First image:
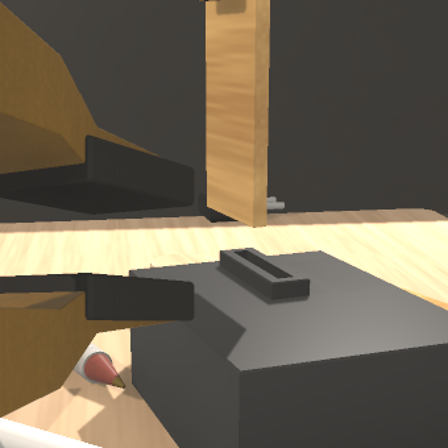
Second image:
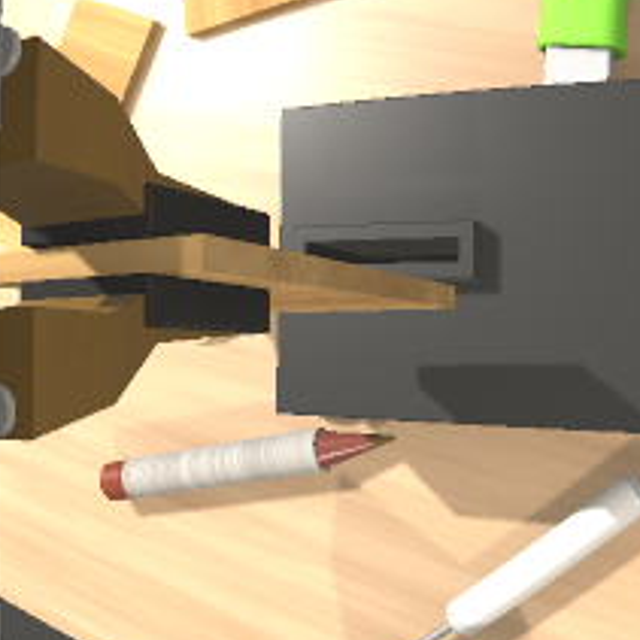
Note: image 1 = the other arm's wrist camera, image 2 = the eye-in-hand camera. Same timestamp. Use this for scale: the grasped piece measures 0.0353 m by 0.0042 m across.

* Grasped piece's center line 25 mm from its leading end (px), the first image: (235, 132)
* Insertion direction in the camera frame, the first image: [0.03, 0.95, 0.32]
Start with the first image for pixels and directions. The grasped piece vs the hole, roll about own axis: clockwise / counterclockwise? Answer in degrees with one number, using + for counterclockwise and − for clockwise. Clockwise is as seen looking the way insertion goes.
+2
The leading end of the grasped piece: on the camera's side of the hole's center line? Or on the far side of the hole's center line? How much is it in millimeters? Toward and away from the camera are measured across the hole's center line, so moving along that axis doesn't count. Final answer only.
9.8 mm to the camera's side
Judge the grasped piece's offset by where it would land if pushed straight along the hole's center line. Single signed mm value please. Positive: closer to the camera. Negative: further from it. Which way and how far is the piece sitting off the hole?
9.8
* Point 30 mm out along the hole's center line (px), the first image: (263, 169)
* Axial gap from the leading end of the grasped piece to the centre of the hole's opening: 17.4 mm
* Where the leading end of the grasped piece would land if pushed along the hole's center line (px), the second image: (403, 304)
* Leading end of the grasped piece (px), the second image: (370, 299)
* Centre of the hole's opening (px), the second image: (379, 251)
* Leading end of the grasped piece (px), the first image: (234, 216)
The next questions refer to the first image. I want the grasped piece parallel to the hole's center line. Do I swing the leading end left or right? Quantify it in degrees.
0 degrees
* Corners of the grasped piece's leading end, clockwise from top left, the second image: (292, 292), (454, 286), (455, 308), (292, 312)
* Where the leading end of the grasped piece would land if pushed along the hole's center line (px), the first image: (234, 271)
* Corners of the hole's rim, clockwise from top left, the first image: (232, 251), (247, 250), (294, 276), (277, 278)
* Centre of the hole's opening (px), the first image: (261, 263)
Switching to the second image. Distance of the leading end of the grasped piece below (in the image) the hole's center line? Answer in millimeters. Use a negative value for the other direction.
+10.3
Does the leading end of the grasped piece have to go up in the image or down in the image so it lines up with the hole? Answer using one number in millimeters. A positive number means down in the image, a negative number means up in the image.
-10.3
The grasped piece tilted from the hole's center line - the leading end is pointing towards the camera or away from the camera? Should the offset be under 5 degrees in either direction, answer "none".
none
